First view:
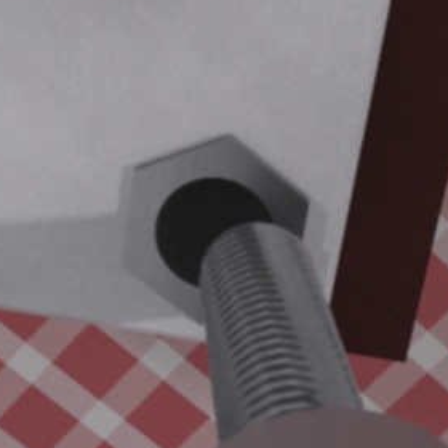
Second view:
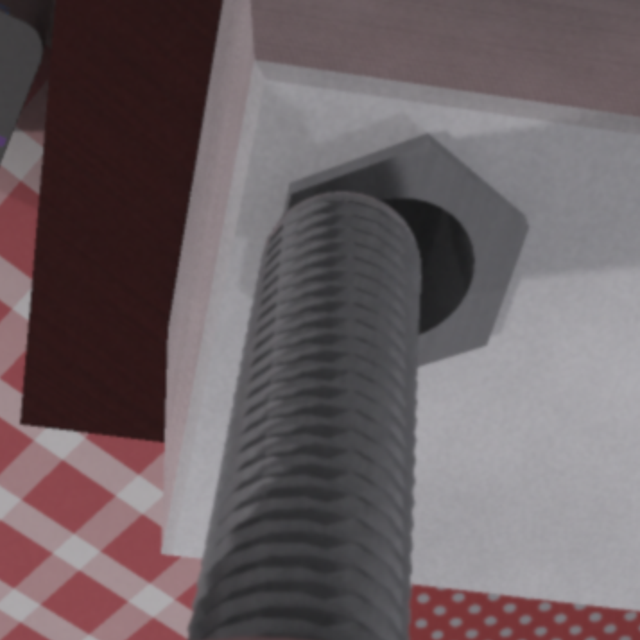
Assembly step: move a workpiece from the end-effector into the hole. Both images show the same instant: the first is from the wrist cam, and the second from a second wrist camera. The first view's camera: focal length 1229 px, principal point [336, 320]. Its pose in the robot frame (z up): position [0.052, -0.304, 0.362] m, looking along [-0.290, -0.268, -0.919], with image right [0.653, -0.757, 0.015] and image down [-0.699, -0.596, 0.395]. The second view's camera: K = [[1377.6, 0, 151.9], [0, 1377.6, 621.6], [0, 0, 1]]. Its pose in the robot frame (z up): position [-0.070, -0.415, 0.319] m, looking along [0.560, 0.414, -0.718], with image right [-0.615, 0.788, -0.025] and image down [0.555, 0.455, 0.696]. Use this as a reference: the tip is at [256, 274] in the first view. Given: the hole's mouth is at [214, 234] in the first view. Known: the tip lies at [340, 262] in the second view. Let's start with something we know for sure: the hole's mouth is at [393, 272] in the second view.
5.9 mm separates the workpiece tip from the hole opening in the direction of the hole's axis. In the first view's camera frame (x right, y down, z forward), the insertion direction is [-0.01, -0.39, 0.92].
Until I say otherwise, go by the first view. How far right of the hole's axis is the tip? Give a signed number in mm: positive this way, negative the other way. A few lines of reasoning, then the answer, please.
Tip at [256, 274], hole at [214, 234]
Gap along the axis ≈ 5.9 mm
Pushed straight in, it lands at [257, 262]
Its miss has a component of 47.3 px right
Scale that way ≈ 5.71 px/mm
Offset = 47.3 / 5.71 = 8.3 mm
Answer: 8.3
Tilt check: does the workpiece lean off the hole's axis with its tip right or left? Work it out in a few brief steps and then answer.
Tip at [256, 274]
50 mm back along its center line: [287, 407]
If it were straight, that would be at [239, 407]
The difference has a component of 47.2 px right
At about 7.4 px/mm, that's 47.2 / 7.4 = 6.4 mm
Its rear end leans asin(6.4 / 50) = 7° that way, so its tip points left
Answer: Left
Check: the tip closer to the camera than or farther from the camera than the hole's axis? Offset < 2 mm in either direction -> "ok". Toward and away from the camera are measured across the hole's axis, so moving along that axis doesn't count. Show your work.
The first view: tip at [256, 274], hole at [214, 234]
The second view: tip at [340, 262], hole at [393, 272]
Let g be the gap along the axis, d the offset away from the first view's camera, and s the offset to the right in the first view
s ≈ 8.3 mm
In the first view it looks 5.0 mm out along the axis: 0.34 g + 0.94 d - 0.05 s = 5.0
In the second view it looks -2.8 mm out along the axis: 0.51 g - 0.78 d - 0.36 s = -2.8
Solving: g = 5.9 mm, d = 3.6 mm
Answer: Farther
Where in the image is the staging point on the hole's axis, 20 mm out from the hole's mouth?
[205, 276]
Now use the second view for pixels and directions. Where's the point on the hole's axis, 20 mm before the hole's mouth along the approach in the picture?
[409, 358]
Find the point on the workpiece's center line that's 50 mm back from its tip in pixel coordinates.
[311, 516]
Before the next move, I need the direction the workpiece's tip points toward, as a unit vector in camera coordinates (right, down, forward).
[0.15, -0.69, 0.71]
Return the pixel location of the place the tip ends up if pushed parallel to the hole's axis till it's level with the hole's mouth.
[337, 238]
